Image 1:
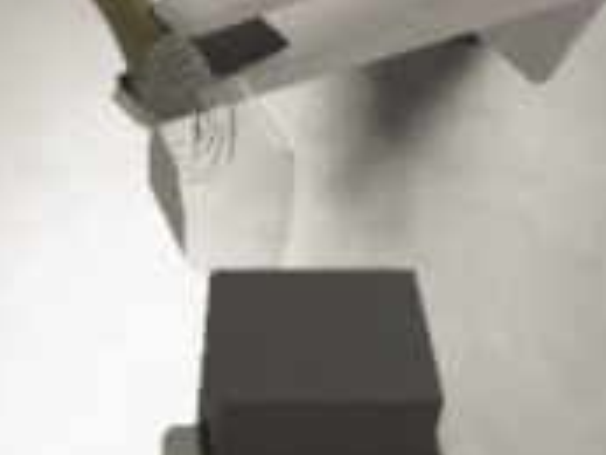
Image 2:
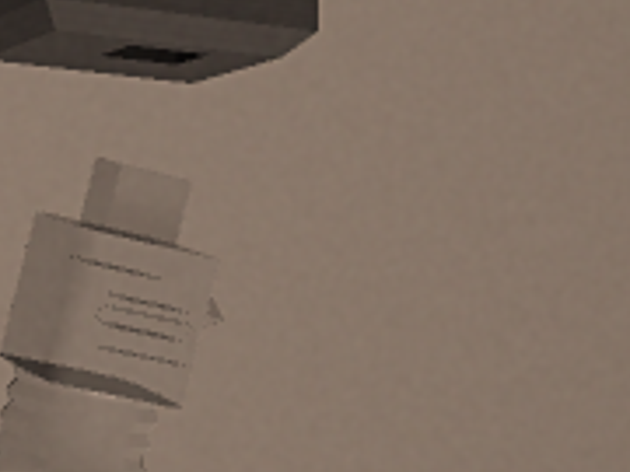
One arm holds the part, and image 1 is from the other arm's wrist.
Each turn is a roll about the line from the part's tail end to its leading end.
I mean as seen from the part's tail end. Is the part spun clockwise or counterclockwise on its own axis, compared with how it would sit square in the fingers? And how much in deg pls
17 deg clockwise
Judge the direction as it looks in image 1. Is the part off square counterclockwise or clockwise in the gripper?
Counterclockwise
